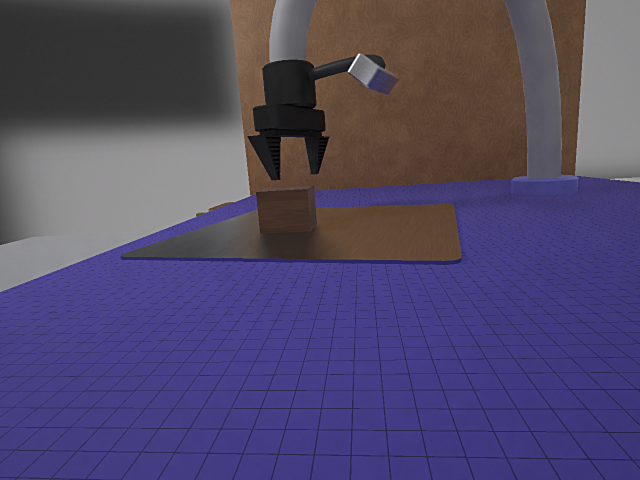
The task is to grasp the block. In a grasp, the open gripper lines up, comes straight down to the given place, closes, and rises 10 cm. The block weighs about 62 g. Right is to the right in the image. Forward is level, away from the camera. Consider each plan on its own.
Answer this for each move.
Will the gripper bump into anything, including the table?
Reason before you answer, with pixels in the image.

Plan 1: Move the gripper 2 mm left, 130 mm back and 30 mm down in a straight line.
Path of the gripper's tip: (296, 176) to (289, 214)
Height above the table: 51 mm to 21 mm
After 33 mm, a finger hits the block at (277, 188).
Answer: Yes.

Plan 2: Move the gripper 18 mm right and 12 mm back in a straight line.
Path of the gripper's tip: (296, 176) to (310, 176)
Height above the table: 51 mm to 51 mm
Nothing is in the way.
Answer: No.

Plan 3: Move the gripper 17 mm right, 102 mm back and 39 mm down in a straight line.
Path of the gripper's tip: (296, 176) to (310, 217)
Height above the table: 51 mm to 12 mm
After 24 mm, a finger hits the block at (280, 187).
Answer: Yes.
